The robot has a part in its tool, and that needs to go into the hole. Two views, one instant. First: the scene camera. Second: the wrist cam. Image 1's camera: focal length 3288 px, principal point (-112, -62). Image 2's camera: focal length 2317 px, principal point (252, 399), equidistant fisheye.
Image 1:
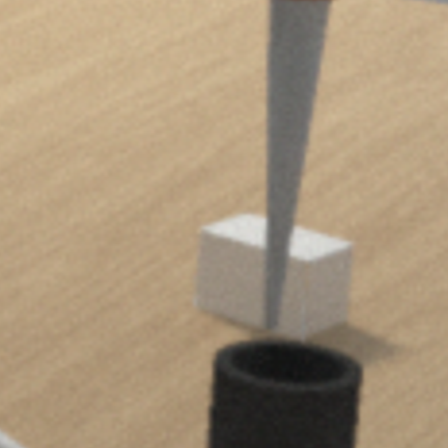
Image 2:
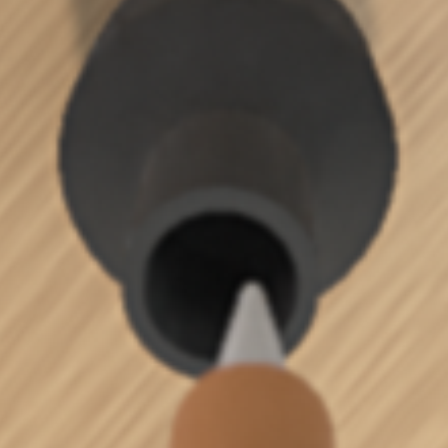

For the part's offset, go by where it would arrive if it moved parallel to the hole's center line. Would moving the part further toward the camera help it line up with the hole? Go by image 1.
No
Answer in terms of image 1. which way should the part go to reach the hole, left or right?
right
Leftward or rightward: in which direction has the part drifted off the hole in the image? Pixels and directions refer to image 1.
Leftward
